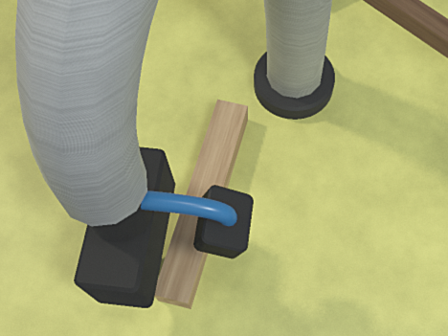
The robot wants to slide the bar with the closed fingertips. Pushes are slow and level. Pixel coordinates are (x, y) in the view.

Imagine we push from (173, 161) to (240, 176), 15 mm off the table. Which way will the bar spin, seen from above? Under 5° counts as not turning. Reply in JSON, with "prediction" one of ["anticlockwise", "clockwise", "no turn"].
{"prediction": "clockwise"}

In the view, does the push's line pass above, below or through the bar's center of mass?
Above it

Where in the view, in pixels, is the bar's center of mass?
(204, 199)

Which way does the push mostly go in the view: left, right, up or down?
right
